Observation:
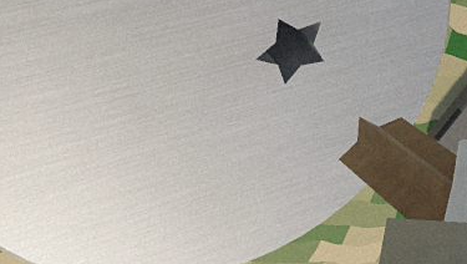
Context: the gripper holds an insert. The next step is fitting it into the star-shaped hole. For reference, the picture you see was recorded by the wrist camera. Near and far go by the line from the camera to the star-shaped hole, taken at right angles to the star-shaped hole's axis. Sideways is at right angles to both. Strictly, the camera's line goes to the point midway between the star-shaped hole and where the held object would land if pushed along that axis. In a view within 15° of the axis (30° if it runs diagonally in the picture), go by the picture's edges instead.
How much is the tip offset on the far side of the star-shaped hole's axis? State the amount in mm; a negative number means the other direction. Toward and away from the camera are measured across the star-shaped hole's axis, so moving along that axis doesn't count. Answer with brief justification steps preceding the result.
Tip at (375, 147), star-shaped hole at (293, 49)
Gap along the axis ≈ 35.6 mm
Pushed straight in, it lands at (308, 72)
Its miss has a component of 27.8 px to the far side
Scale that way ≈ 3.3 px/mm
Offset = 27.8 / 3.3 = 8.4 mm
So: +8.4
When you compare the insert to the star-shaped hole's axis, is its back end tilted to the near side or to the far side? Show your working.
If it were straight, the insert would be seen about 44° from end-on
It's seen about 35° from end-on
Its back end leans 44 - 35 = 9° to the near side, so its tip points to the far side
So: Near side
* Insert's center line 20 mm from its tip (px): (418, 182)
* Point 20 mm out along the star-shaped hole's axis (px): (328, 88)
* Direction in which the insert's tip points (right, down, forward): [-0.51, -0.33, 0.79]
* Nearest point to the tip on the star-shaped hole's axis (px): (359, 123)
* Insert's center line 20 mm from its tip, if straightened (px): (420, 198)
